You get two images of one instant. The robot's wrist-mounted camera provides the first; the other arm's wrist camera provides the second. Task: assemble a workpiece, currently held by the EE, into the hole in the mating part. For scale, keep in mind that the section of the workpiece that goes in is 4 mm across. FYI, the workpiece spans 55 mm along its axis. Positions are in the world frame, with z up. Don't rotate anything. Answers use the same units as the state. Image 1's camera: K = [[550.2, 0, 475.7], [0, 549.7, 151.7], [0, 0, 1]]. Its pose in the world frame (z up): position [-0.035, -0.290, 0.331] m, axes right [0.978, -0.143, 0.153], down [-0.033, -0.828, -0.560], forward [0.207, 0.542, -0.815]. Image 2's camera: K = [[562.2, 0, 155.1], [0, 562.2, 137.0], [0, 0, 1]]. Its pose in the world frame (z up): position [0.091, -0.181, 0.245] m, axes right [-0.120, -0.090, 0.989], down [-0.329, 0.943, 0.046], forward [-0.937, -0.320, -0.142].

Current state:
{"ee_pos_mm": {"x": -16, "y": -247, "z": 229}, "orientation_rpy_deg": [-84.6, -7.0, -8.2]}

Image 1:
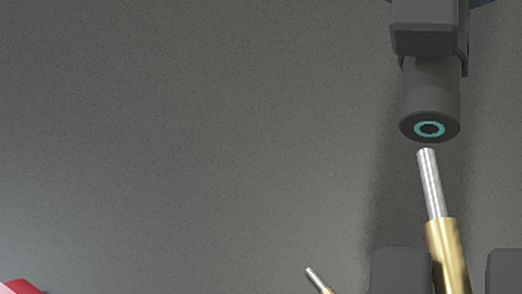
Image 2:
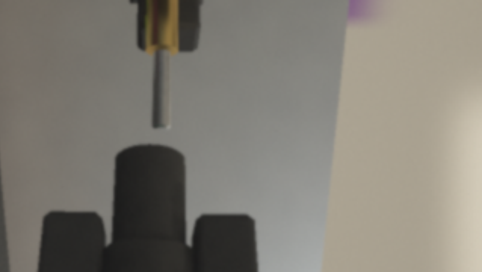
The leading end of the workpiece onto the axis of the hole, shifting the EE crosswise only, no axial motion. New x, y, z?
{"x": -15, "y": -247, "z": 227}
